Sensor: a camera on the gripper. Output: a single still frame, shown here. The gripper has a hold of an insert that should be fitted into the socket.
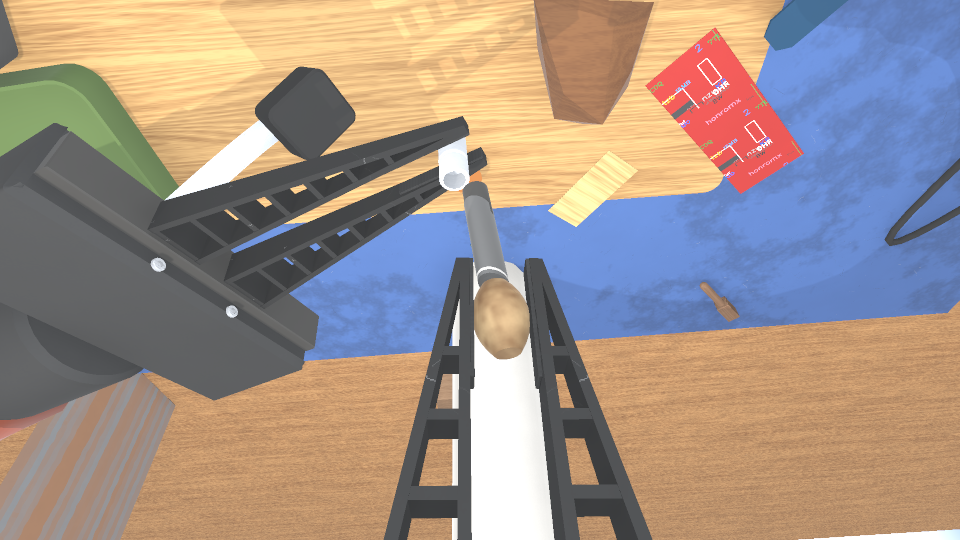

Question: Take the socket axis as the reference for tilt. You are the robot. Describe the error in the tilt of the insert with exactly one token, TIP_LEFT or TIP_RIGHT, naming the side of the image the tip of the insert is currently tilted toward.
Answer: TIP_LEFT

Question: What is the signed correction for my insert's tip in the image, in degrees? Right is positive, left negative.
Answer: 4°

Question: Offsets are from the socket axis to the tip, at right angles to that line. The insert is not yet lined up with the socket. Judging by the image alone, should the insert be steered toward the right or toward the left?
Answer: Toward the left

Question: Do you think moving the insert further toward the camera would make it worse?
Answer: Yes

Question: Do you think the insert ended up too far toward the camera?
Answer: Yes

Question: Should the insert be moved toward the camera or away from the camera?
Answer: away from the camera

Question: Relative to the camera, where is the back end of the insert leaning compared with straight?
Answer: Away from the camera

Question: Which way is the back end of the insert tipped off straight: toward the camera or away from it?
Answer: The back end is tipped away from the camera.
